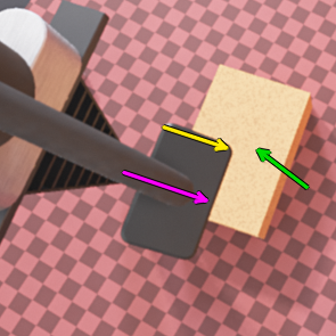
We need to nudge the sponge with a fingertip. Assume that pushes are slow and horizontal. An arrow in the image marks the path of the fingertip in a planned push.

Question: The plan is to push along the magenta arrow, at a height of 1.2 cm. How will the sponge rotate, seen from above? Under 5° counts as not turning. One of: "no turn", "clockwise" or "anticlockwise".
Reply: anticlockwise

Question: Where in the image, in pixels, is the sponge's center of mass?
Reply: (242, 151)

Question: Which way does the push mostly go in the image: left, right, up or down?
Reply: right

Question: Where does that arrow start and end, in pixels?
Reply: From (124, 172) to (205, 200)
